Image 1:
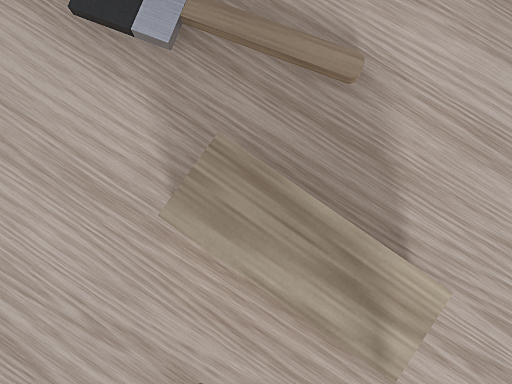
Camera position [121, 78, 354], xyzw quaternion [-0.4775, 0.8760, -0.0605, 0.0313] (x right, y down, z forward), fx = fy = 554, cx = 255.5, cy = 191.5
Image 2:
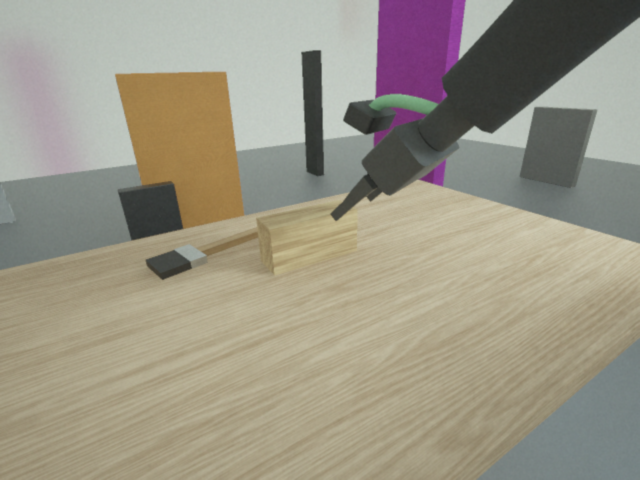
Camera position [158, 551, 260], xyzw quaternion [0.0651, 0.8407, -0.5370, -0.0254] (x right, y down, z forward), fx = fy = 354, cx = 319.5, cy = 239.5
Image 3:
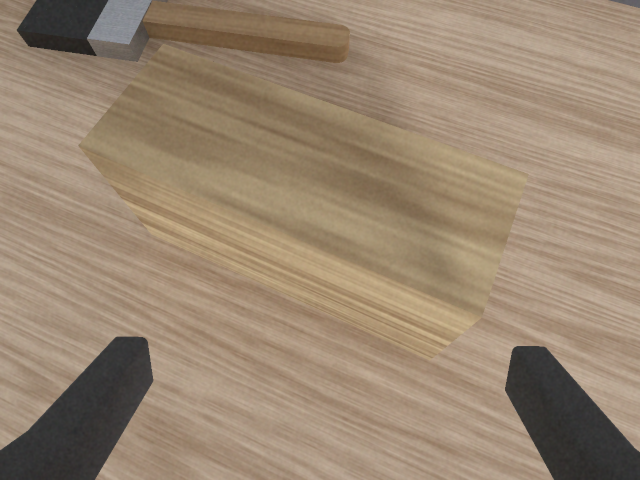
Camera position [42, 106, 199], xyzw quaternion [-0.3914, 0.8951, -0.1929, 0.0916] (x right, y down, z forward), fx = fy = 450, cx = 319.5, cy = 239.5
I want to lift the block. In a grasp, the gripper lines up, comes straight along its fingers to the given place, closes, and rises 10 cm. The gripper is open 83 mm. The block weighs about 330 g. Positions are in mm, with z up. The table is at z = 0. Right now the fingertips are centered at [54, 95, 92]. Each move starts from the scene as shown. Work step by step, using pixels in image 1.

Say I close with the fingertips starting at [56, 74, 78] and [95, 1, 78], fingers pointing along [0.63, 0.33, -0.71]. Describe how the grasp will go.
Open fingertips: [334, 377] and [412, 227]
Their height above the table: 78 mm
Way in: clear.
Between the pads: nothing. They close 2 mm short of it.
Answer: The fingers miss it, and close on air.

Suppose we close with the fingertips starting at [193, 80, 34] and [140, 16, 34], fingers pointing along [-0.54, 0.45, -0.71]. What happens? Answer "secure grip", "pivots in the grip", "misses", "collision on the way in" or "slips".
Open fingertips: [184, 164] and [325, 182]
Their height above the table: 34 mm
Way in: clear.
The fingers overlap it by 23 mm from their tips.
They meet a corner or a slope.
That's too steep for friction to hold.
Answer: slips

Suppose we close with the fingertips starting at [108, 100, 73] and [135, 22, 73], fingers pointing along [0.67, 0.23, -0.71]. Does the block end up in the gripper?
Open fingertips: [231, 315] and [331, 184]
Their height above the table: 73 mm
Way in: clear.
The fingers overlap it by 4 mm from their tips.
Width at the pads: 53 mm
Once gripped, the pads press on it head-on.
Weight: about 330 g
Center of mass: [298, 255]
The pads can hold that.
Answer: Yes.

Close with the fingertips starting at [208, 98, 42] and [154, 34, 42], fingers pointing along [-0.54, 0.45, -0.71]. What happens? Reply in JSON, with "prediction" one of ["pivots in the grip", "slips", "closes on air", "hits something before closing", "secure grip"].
Open fingertips: [143, 158] and [287, 176]
Their height above the table: 42 mm
Way in: clear.
The fingers overlap it by 25 mm from their tips.
They meet a corner or a slope.
That's too steep for friction to hold.
Answer: {"prediction": "slips"}

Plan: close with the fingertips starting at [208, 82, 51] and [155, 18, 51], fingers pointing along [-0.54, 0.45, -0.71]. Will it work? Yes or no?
Open fingertips: [164, 139] and [312, 157]
Their height above the table: 51 mm
Way in: clear.
The fingers overlap it by 10 mm from their tips.
They only catch its edge, so the first finger pushes it aside.
Answer: No
